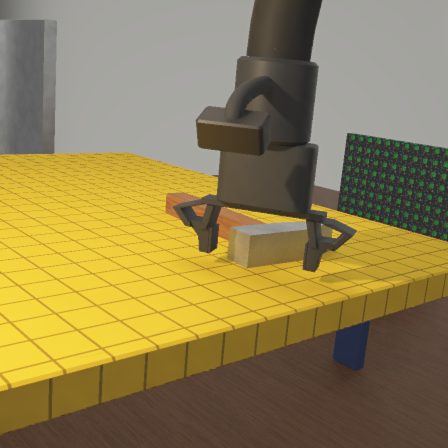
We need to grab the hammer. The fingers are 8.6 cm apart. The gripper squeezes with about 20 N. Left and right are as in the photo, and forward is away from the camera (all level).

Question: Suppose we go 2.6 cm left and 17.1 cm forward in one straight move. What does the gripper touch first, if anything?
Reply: The hammer
